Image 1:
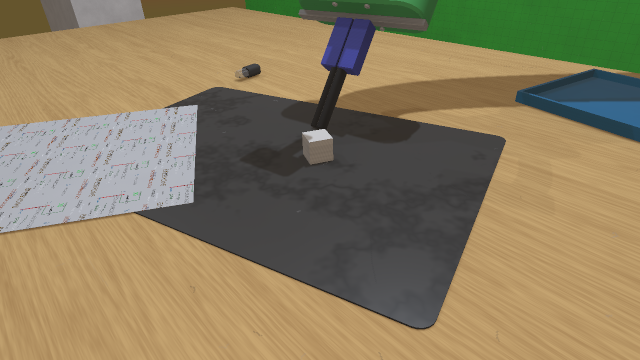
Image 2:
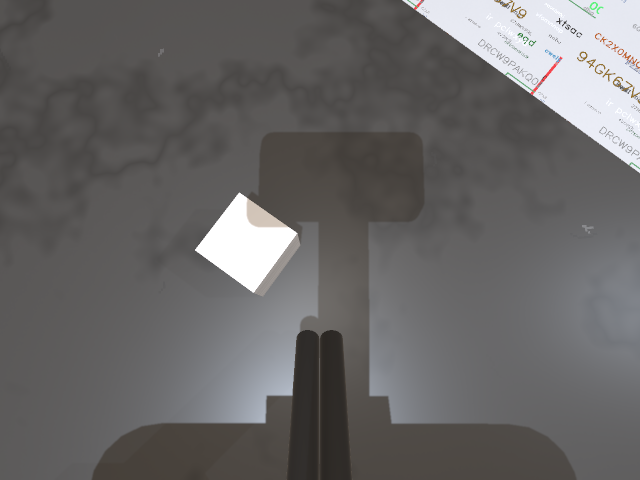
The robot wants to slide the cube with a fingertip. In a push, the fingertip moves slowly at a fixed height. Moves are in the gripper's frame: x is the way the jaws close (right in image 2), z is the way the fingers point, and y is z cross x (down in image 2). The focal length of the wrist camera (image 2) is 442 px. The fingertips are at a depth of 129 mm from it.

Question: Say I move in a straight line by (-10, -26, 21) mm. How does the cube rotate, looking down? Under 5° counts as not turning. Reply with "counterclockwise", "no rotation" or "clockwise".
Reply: counterclockwise

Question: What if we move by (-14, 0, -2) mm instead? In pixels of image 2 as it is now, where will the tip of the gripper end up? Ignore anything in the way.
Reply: (271, 351)
